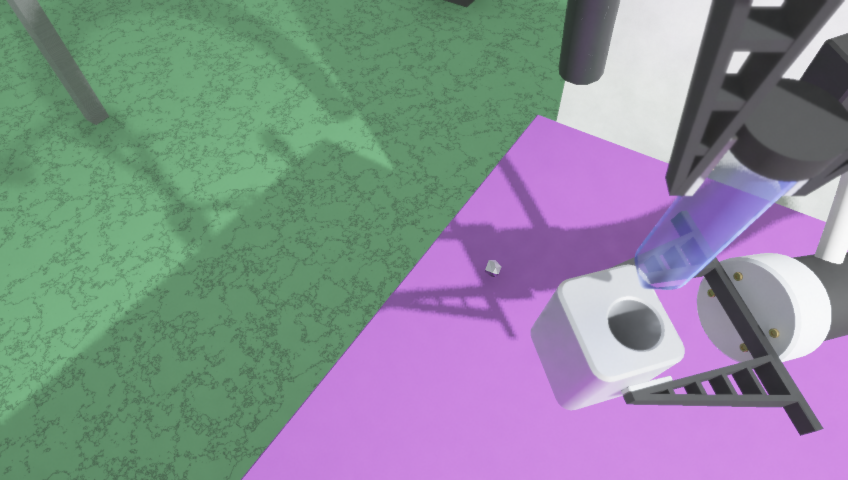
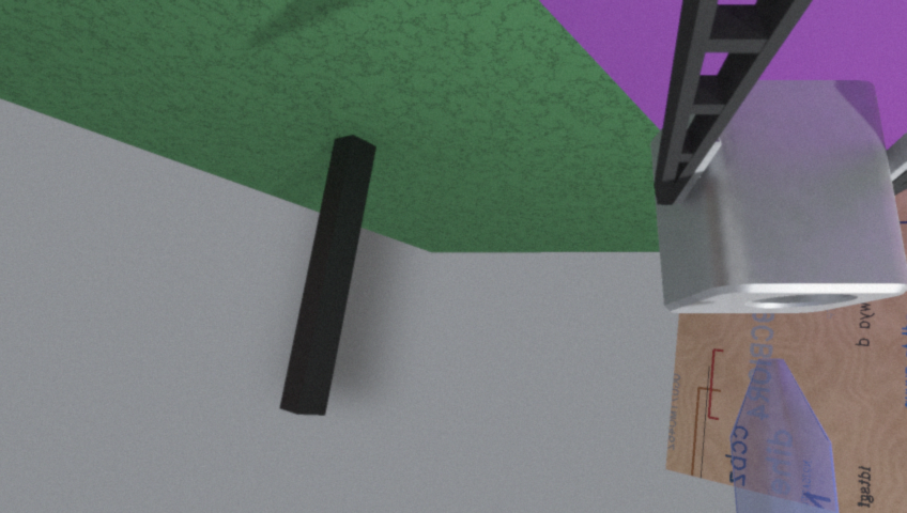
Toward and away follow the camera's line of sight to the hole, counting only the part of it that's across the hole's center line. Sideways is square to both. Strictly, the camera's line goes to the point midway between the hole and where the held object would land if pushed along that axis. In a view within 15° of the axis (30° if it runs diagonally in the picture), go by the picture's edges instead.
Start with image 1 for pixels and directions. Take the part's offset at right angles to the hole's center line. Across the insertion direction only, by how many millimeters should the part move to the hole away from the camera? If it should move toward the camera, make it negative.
-8.2 mm
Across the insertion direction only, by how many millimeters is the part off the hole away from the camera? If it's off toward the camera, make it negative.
+8.2 mm
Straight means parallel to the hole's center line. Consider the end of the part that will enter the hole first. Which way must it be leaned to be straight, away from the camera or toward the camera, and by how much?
Toward the camera, 5°
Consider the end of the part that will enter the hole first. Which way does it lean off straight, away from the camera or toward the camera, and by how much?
Away from the camera, 5°
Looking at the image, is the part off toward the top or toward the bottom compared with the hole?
It's off toward the top of the image.
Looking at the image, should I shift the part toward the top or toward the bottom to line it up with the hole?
Shift it toward the bottom of the image.
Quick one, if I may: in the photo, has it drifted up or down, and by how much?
Up, 8.7 mm
